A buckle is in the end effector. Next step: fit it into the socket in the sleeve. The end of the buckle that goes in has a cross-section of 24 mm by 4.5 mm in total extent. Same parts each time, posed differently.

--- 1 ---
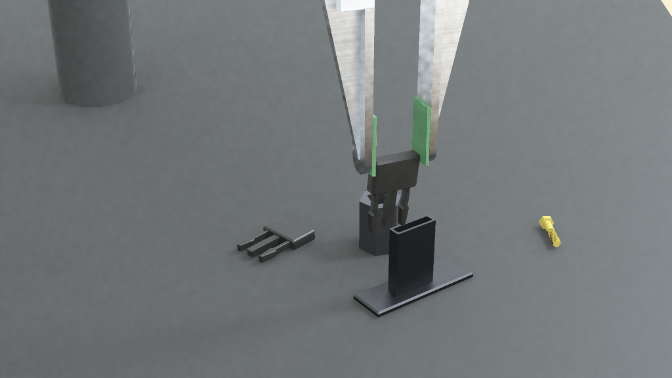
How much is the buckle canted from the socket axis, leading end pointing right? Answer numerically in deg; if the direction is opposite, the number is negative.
-5
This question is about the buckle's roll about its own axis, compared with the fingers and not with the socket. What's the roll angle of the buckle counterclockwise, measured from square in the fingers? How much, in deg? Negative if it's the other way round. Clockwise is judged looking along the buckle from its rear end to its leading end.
7
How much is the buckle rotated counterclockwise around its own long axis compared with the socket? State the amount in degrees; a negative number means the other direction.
-6
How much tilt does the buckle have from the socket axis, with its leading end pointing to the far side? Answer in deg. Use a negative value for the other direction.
2

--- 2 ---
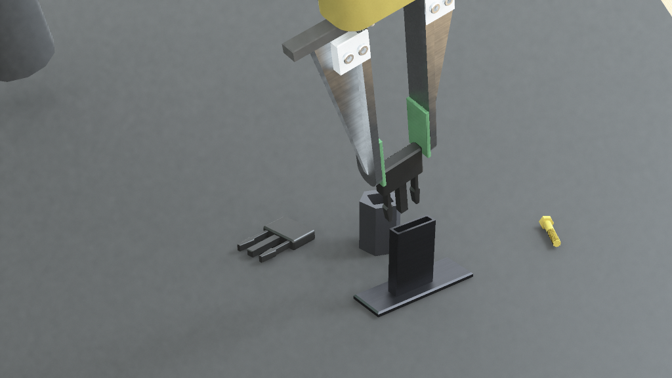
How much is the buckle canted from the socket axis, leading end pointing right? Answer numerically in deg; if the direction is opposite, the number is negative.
4
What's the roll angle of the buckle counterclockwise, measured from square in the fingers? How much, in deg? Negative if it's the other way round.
0
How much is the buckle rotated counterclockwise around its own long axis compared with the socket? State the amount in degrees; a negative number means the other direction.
0
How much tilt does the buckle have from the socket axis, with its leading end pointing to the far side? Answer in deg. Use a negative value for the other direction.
22

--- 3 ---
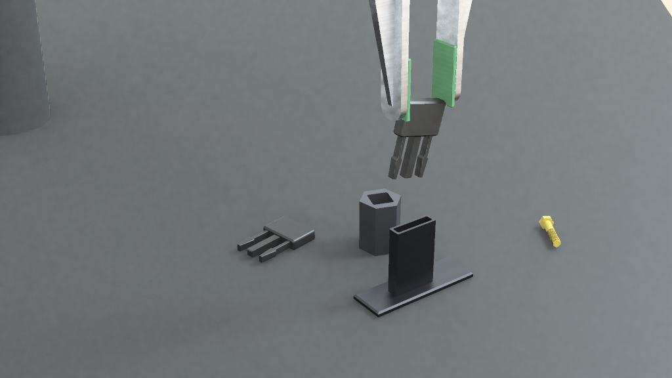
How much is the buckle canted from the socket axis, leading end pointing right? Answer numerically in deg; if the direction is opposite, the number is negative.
-11
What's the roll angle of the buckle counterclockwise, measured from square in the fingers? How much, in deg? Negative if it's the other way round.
0
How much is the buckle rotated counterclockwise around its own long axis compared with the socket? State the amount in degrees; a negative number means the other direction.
2
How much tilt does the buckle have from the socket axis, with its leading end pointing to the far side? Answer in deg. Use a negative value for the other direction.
-9

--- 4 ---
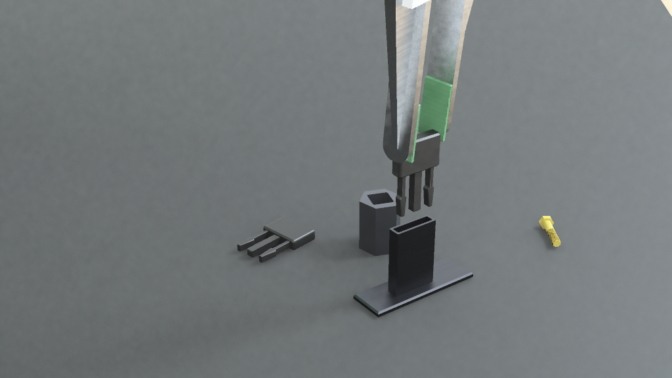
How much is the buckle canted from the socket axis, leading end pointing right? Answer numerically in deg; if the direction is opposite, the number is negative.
0
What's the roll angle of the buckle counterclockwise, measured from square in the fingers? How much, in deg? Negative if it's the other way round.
-17
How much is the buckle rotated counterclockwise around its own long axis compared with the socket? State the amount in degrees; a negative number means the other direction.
0
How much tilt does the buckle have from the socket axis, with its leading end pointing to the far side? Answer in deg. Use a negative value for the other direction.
0

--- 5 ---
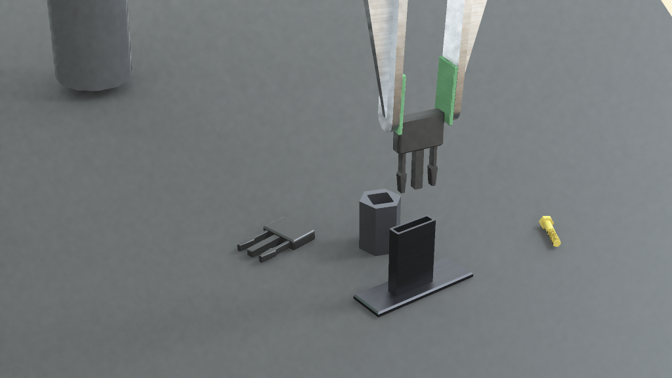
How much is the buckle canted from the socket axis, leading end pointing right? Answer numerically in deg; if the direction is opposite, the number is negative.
0
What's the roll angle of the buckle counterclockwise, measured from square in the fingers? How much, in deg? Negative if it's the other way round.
1
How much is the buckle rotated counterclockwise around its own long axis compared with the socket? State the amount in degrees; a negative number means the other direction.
-10
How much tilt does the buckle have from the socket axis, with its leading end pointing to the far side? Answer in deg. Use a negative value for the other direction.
0

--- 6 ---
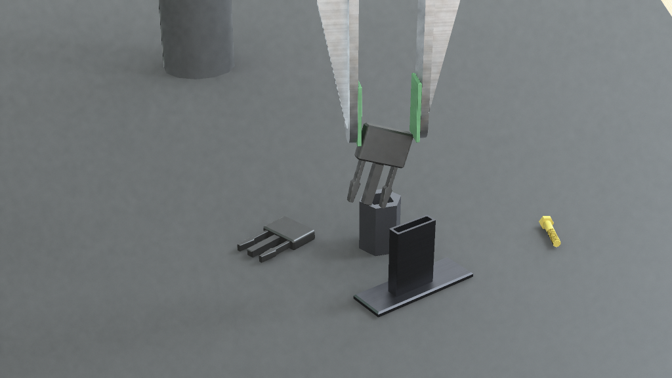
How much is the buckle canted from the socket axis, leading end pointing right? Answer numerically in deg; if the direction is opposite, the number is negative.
-16
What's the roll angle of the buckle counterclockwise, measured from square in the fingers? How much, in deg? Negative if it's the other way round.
9
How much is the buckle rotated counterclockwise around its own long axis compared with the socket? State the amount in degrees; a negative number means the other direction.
-19
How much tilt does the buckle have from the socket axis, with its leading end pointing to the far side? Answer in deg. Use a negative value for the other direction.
-13

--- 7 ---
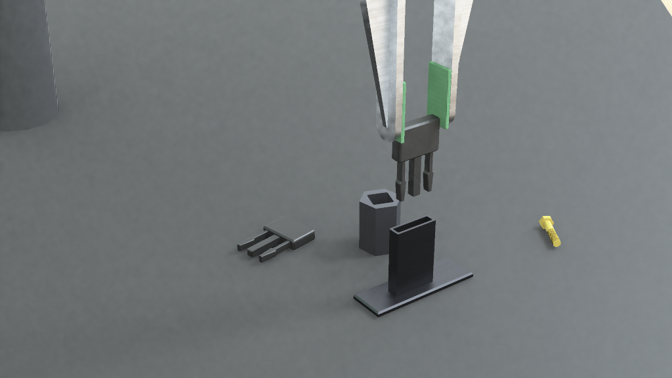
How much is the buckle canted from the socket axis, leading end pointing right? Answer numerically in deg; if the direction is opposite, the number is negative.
0
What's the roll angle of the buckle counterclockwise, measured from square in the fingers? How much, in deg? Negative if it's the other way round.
0
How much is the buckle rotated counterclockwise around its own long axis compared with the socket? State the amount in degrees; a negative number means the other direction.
0
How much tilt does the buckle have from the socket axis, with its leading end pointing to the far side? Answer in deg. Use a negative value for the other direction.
0

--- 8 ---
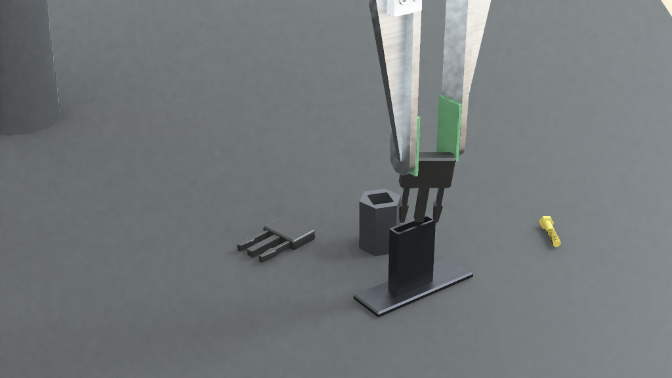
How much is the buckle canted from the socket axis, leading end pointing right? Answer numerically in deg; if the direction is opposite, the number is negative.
-6
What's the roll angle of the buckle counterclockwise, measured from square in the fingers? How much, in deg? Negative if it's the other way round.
-29
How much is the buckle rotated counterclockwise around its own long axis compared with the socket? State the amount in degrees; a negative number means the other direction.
-28
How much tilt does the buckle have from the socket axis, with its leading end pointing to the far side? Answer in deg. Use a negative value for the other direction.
8
